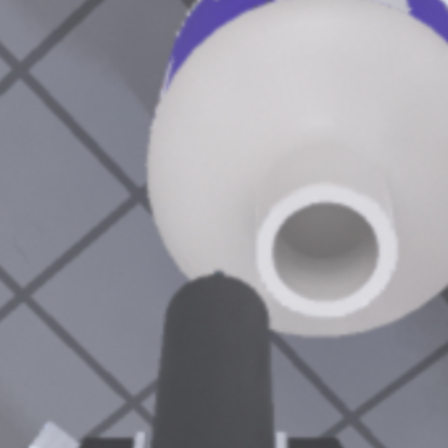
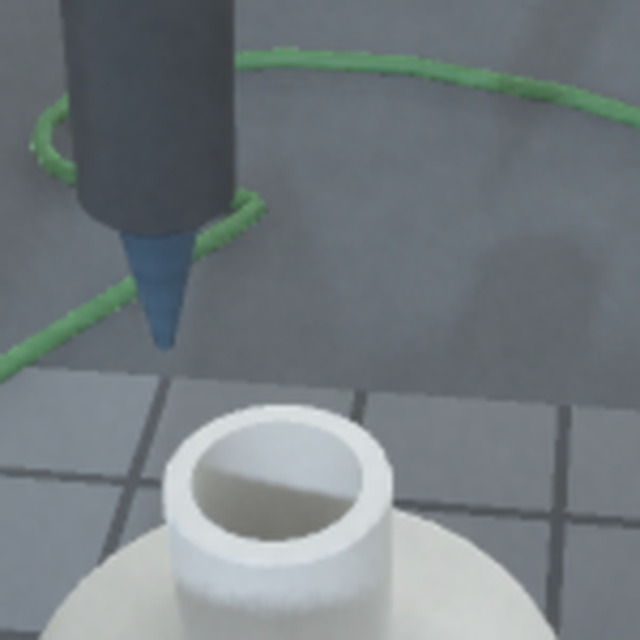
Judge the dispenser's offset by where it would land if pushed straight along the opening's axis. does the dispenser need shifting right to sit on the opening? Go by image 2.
yes
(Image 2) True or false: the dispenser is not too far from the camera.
False
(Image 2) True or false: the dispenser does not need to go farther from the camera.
True
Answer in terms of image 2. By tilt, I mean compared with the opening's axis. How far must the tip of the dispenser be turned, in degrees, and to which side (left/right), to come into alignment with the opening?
3 degrees, right
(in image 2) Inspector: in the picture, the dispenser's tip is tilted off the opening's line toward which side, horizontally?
Left
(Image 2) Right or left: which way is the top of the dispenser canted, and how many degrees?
Right, 3 degrees
